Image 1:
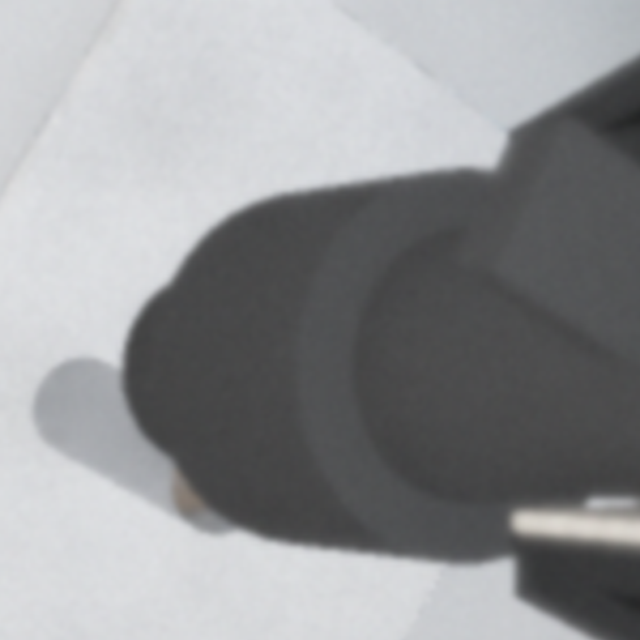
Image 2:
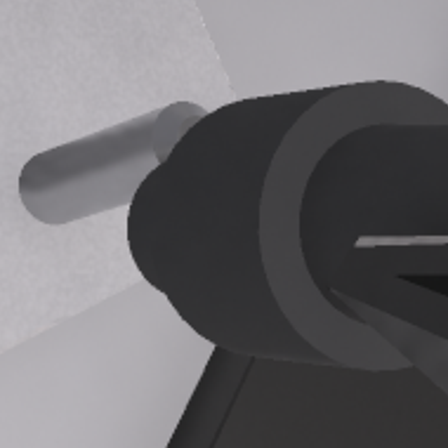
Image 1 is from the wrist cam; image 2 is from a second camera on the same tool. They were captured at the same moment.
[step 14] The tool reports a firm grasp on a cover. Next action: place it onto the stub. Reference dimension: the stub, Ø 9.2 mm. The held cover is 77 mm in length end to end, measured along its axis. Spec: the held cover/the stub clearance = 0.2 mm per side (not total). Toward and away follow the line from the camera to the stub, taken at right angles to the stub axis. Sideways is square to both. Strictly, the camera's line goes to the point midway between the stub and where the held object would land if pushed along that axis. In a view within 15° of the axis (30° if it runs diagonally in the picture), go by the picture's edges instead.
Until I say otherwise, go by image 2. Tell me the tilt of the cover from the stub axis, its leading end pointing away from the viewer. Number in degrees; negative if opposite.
9

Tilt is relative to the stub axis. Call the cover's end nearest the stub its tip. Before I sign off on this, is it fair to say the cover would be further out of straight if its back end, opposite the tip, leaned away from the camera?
No

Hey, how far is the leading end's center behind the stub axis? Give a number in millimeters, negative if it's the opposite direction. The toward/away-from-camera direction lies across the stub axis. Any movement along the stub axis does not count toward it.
-6

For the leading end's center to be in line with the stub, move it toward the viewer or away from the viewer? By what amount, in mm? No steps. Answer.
6 mm away

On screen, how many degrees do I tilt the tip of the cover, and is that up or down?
6°, down

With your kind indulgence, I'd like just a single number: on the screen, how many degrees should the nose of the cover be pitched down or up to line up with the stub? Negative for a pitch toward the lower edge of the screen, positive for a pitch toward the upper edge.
-6°
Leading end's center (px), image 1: (213, 369)
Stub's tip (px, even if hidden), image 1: (235, 485)
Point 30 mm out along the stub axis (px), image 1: (428, 583)
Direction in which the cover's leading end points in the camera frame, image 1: [-0.60, 0.05, 0.80]
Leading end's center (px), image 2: (194, 227)
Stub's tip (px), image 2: (198, 138)
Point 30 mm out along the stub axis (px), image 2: (373, 79)
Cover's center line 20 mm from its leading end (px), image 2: (289, 226)
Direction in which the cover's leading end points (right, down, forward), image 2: [-0.60, 0.05, 0.80]
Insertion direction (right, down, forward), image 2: [-0.69, 0.19, 0.70]
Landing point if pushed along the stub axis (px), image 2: (180, 231)
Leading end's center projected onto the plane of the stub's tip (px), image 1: (199, 363)
